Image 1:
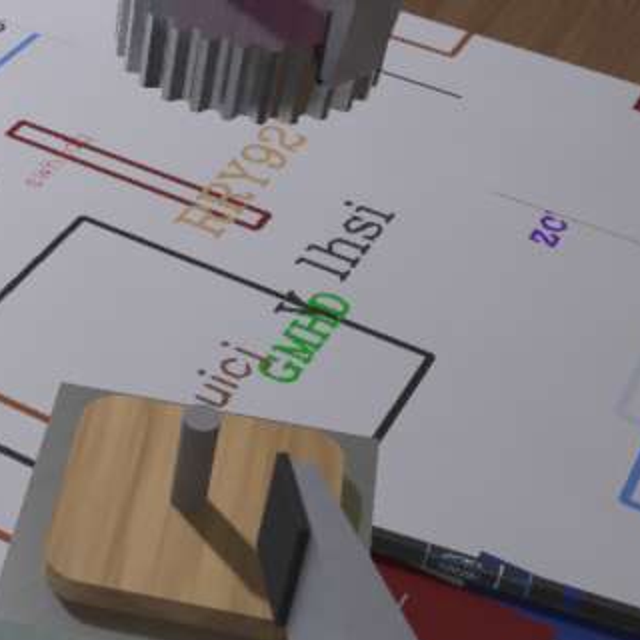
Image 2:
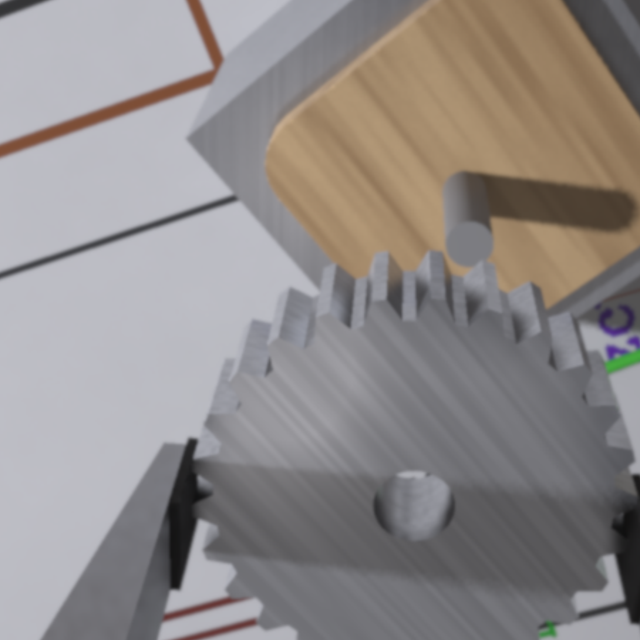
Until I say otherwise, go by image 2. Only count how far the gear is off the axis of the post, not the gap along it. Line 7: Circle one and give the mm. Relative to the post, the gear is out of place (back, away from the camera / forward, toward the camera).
Forward, toward the camera, 8.5 mm
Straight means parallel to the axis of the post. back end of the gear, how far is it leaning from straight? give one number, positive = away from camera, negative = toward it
-2°
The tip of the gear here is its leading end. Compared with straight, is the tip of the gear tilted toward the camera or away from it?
The tip is tilted 2° away from the camera.
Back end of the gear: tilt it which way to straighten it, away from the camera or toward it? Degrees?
Away from the camera, 2°
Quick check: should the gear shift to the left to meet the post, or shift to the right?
It should shift to the right.
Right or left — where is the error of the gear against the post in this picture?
Left
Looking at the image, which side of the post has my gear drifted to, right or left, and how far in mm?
Left, 10.0 mm
